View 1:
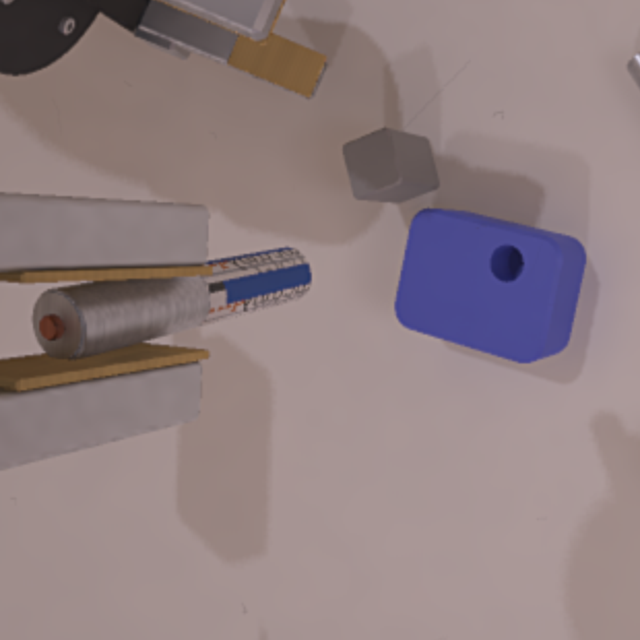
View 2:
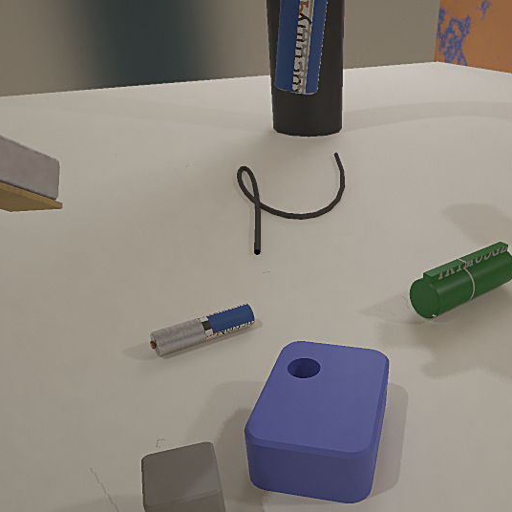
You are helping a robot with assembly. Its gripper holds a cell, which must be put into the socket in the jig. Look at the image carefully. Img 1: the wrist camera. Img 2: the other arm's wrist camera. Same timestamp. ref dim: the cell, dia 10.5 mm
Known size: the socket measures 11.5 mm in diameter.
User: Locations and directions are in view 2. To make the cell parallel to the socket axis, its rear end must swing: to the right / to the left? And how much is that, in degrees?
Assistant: Left, 7°

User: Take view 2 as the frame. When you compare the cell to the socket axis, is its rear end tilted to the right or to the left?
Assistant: Right

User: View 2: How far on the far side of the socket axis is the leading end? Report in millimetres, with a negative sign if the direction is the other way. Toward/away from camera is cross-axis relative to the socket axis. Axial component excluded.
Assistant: -1

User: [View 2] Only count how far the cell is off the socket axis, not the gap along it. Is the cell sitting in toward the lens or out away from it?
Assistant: in

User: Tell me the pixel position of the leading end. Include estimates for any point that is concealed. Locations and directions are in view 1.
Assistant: (290, 273)

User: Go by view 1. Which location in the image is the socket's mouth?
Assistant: (506, 263)

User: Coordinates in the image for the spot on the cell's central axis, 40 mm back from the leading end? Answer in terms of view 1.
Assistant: (85, 319)

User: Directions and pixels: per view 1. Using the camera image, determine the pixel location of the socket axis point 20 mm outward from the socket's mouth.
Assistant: (473, 265)

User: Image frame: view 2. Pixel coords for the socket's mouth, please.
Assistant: (303, 367)

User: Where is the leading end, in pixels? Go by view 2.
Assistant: (295, 89)

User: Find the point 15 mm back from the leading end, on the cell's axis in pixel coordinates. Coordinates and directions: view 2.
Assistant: (302, 18)

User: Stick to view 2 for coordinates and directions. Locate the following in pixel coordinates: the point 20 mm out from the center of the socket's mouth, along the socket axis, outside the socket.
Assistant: (302, 318)

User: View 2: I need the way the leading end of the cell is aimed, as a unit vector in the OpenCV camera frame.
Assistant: [-0.15, 0.82, 0.56]

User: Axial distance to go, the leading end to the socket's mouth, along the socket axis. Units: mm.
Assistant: 87 mm

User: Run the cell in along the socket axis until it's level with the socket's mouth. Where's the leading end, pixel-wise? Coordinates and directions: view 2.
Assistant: (303, 370)

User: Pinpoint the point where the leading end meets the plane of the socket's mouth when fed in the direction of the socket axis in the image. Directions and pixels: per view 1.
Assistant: (503, 263)

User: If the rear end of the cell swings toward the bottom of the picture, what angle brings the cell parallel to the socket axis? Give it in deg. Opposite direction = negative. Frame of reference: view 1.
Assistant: -7
